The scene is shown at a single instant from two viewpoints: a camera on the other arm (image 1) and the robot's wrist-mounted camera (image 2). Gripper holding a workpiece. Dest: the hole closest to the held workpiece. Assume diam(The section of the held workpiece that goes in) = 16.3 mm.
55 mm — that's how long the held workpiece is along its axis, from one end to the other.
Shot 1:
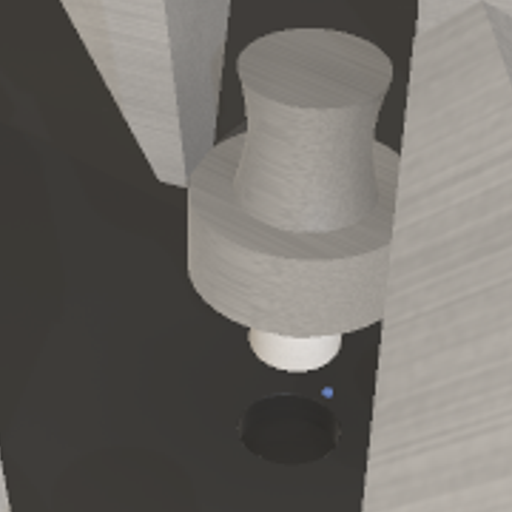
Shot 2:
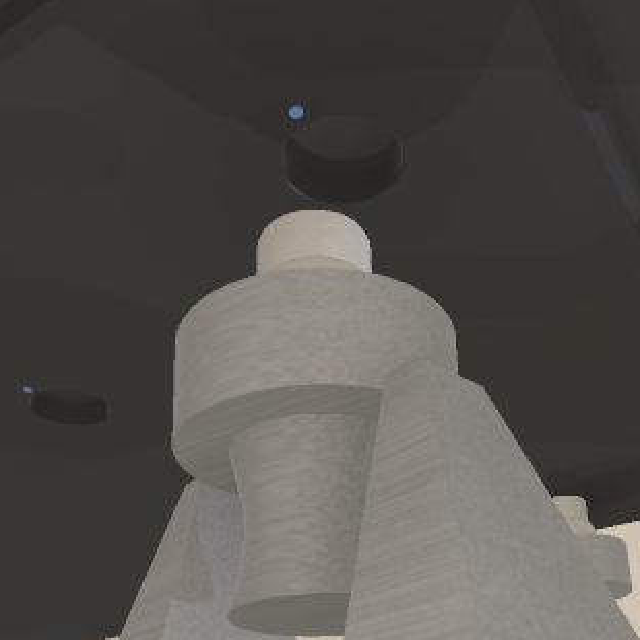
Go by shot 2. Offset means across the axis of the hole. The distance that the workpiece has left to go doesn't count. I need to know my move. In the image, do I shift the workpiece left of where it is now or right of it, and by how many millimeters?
Right of it, 4.7 mm

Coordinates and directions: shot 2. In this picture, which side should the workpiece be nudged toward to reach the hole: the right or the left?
It should be nudged toward the right.

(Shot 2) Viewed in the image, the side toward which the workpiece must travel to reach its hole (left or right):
Right

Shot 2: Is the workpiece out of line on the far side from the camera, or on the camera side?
On the camera side, 2.1 mm.

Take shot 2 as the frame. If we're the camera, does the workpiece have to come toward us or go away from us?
away from us
